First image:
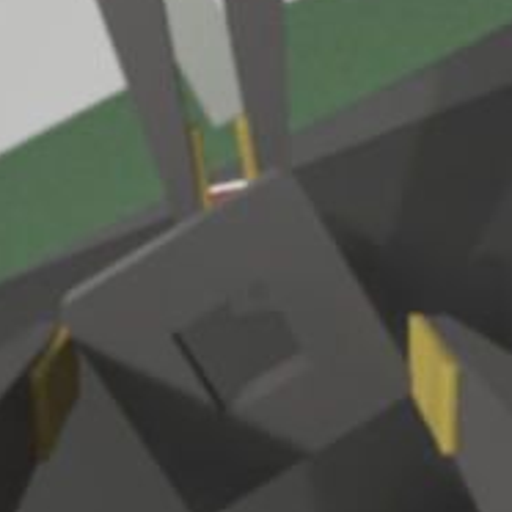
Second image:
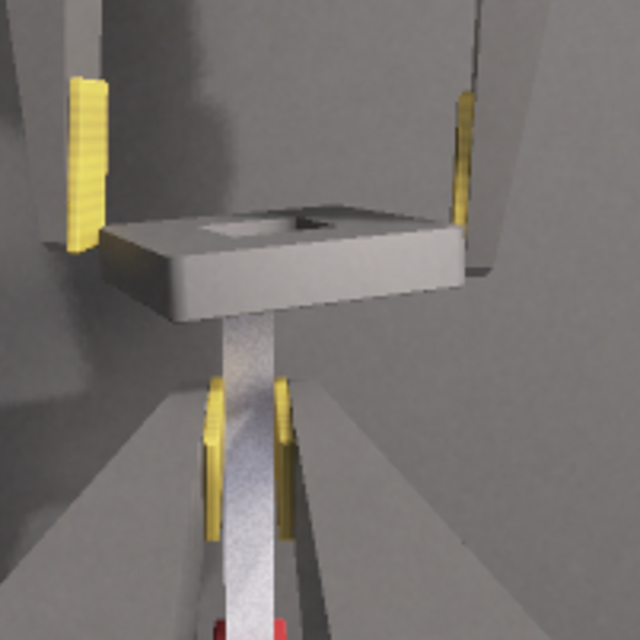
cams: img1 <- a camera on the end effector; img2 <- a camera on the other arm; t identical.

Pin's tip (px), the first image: (249, 291)
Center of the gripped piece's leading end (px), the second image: (270, 281)
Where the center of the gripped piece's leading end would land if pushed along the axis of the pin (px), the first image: (237, 332)
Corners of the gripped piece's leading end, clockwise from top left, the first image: (59, 297), (281, 161), (406, 370), (196, 501)
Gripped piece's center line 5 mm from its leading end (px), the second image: (268, 250)
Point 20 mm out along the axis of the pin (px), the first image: (255, 323)
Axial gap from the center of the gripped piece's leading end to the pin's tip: 1 mm
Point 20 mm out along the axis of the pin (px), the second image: (247, 166)
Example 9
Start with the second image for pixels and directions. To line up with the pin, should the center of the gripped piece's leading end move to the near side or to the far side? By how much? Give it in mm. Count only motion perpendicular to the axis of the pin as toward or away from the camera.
7 mm to the near side
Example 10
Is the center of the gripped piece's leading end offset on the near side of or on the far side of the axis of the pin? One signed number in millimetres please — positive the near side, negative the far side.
-7
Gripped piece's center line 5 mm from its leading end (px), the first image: (240, 343)
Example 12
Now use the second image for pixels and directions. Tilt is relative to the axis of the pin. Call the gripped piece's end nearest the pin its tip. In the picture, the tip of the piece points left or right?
right
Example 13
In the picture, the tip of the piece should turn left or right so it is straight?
left
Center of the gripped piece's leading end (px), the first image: (237, 335)
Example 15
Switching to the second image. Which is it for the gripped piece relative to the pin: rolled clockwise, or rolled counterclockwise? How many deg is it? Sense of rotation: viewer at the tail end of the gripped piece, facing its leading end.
20 deg counterclockwise
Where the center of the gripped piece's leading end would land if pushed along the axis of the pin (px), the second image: (270, 291)
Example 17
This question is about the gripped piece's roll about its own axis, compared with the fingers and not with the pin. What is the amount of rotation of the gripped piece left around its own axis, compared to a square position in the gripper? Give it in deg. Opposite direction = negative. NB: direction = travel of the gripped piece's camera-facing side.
-30
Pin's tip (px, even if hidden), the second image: (248, 299)
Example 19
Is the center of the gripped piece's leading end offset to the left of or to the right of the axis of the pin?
Right
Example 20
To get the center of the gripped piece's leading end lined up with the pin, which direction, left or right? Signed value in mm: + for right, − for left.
-3
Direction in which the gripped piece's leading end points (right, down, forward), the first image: [-0.10, -0.13, 0.99]
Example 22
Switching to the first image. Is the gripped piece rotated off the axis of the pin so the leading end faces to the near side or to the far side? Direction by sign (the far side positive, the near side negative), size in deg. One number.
0
